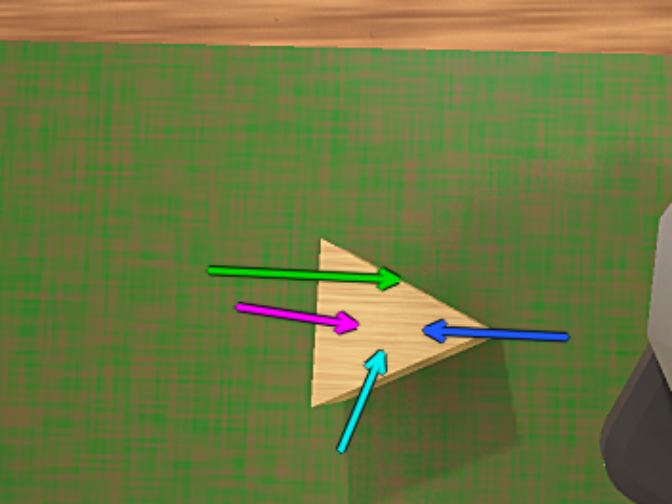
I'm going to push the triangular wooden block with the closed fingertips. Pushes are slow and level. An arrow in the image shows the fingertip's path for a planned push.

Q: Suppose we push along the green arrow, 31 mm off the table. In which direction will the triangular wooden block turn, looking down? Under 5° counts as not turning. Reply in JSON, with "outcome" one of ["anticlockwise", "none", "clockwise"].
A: {"outcome": "clockwise"}
